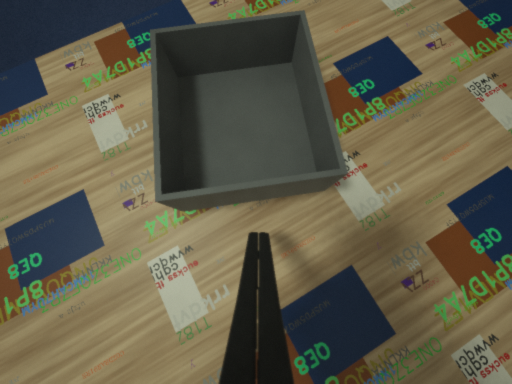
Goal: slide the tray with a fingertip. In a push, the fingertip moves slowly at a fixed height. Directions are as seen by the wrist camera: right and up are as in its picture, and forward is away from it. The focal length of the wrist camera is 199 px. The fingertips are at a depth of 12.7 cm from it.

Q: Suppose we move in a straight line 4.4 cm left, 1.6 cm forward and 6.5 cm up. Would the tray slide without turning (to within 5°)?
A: No.
